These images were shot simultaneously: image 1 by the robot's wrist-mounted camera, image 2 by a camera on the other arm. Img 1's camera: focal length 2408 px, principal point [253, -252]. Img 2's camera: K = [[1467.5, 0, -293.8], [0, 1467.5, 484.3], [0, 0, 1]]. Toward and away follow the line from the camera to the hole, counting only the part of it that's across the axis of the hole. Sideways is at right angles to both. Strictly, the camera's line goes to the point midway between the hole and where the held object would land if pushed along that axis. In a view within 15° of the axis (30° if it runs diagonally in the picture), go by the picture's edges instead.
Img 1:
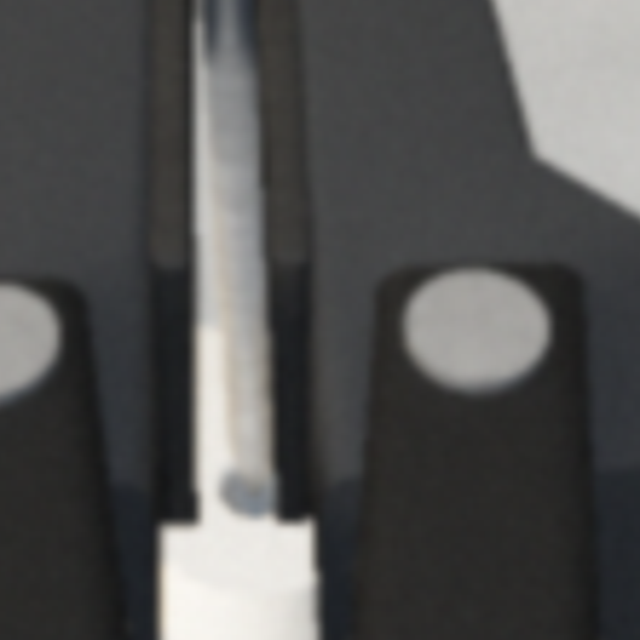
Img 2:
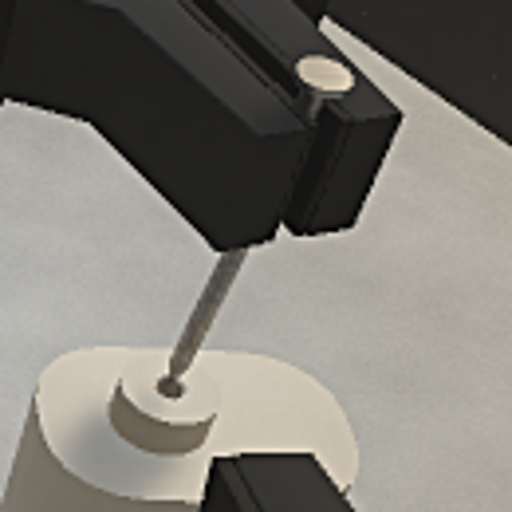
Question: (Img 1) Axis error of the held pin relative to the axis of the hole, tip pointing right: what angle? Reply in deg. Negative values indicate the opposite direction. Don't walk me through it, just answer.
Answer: +1
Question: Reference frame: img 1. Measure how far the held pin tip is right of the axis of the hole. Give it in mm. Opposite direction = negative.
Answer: 0.0
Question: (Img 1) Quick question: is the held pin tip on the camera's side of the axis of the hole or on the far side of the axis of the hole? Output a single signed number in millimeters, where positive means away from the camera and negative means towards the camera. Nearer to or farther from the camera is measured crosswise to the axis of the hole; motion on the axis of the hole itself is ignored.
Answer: -0.6
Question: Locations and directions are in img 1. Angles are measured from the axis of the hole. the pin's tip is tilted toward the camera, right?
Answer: yes
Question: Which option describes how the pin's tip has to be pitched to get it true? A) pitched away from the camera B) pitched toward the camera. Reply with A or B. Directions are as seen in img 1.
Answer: A
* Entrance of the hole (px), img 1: [256, 487]
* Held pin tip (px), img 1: [255, 494]
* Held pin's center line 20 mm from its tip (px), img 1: [240, 217]
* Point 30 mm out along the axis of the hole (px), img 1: [249, 82]
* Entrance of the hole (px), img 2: [170, 387]
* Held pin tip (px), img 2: [169, 383]
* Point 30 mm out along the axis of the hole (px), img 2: [242, 206]
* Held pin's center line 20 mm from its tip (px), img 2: [224, 274]
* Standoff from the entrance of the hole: 0.2 mm
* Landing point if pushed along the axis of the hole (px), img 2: [168, 384]
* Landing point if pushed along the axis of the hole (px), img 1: [255, 496]
